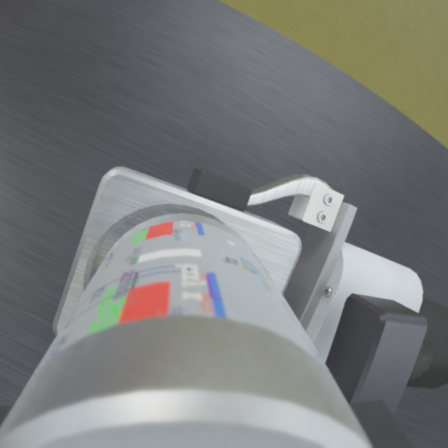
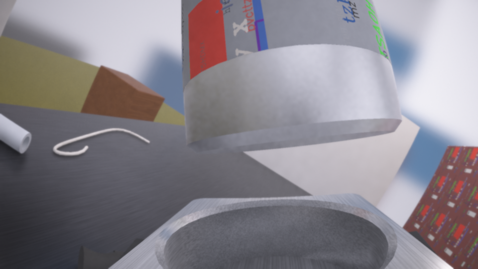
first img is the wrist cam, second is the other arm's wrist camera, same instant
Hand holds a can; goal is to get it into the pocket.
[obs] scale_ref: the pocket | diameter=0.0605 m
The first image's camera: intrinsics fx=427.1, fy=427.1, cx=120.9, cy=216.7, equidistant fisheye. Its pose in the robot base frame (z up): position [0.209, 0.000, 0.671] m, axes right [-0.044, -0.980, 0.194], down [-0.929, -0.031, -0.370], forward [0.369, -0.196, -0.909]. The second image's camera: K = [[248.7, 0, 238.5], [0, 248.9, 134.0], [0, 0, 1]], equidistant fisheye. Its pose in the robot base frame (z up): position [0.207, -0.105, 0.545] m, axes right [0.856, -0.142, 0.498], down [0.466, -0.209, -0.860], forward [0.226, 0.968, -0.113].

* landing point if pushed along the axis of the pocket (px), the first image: [174, 275]
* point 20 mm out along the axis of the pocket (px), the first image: [173, 307]
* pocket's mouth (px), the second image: [275, 230]
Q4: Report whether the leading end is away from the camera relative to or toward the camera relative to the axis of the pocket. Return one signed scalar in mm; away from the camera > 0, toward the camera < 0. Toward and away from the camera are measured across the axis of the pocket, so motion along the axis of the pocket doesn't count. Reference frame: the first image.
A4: -4.5
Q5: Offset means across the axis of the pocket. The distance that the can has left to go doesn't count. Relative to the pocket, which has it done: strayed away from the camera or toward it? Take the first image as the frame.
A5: toward
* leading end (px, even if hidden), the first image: [181, 295]
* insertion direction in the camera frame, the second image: [0.05, 1.00, 0.01]
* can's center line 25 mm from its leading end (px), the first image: [181, 328]
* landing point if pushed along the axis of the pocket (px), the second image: [296, 229]
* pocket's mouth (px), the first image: [168, 288]
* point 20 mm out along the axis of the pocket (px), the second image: [274, 158]
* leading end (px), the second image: [295, 144]
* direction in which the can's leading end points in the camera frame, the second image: [0.09, 0.99, -0.09]
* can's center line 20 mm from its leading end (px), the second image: [286, 70]
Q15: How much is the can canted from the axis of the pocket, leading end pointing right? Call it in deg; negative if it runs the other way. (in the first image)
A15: 6
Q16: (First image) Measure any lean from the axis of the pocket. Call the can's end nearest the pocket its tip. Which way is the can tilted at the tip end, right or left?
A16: Right
